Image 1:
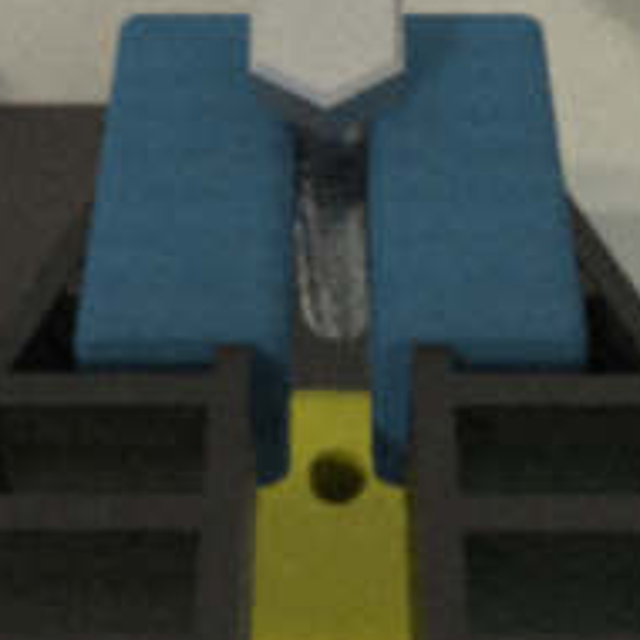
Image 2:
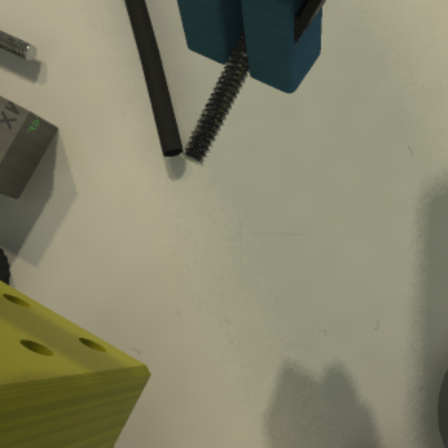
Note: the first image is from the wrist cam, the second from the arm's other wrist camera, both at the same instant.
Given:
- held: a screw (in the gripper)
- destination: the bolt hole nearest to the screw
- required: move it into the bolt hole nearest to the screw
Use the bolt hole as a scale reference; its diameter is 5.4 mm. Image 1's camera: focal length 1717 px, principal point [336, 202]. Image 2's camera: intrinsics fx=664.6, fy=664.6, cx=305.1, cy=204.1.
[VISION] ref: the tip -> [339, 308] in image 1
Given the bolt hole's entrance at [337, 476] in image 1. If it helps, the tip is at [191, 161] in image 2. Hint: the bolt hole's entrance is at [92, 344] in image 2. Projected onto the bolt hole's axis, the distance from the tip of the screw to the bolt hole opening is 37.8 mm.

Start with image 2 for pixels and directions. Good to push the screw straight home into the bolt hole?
Yes. It's lined up and straight, so guide it straight in.
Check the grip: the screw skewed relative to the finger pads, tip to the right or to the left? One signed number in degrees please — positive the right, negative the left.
1
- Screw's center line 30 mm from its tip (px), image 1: [330, 100]
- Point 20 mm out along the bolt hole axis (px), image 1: [338, 397]
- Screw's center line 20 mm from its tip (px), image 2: [238, 66]
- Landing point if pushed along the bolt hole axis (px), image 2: [92, 344]
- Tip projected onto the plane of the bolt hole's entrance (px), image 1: [337, 475]
